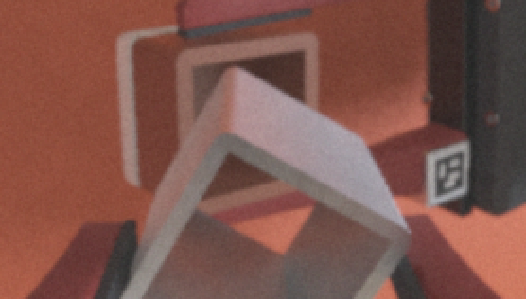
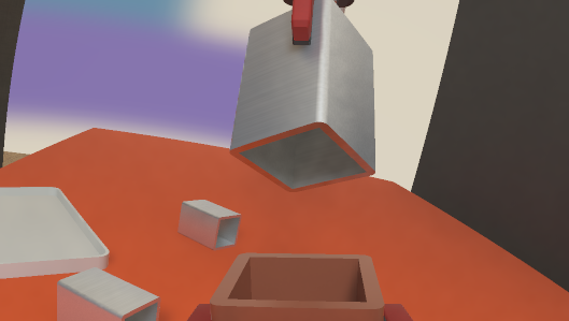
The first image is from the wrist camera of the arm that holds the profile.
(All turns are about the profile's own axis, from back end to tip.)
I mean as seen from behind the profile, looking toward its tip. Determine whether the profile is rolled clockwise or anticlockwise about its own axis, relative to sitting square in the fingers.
Clockwise
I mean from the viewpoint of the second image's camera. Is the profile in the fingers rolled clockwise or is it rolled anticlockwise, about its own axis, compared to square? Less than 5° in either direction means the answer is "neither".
Anticlockwise
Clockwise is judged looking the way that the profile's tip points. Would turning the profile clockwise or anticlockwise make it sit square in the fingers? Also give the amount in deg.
31° anticlockwise
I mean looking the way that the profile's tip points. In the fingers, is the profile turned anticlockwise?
No
